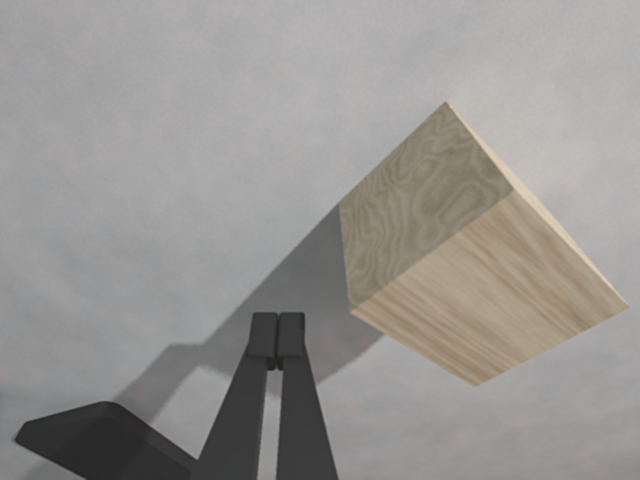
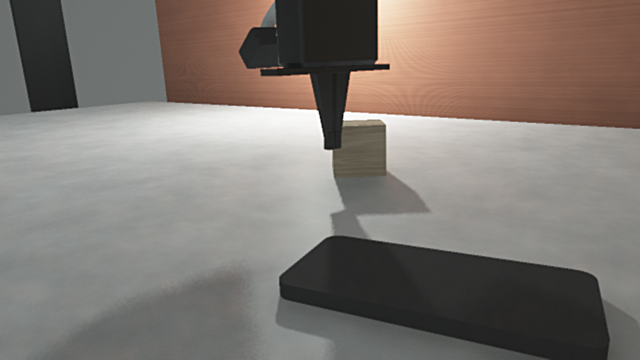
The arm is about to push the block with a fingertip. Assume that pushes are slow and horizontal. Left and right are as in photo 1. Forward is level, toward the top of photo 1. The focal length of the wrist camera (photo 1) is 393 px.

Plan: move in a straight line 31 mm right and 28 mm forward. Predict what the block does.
It slides, and turns clockwise by about 20° (seen from above).

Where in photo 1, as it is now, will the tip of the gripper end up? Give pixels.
(385, 250)

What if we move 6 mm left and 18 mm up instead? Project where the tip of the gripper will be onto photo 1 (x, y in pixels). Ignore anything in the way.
(252, 368)

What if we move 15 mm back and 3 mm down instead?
(282, 342)

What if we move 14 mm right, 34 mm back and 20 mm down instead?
(322, 335)
